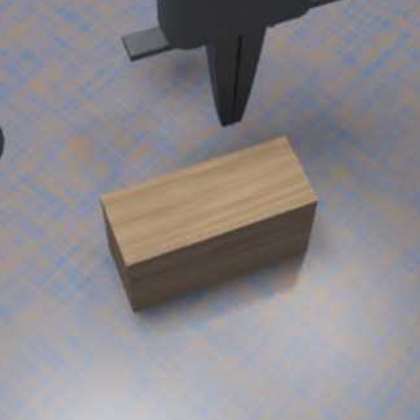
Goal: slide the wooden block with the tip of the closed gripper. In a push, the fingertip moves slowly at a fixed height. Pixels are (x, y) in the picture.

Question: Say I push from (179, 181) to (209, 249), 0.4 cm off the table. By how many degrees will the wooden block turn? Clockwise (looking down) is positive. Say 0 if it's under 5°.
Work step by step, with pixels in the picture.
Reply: In the picture, it goes mostly down.
The center of mass is at (208, 225). Projected to the push's height, it's at (208, 246).
The push's line passes through the center of mass.
Pushing down, through the center of mass, slides it with almost no turn.
Answer: 0
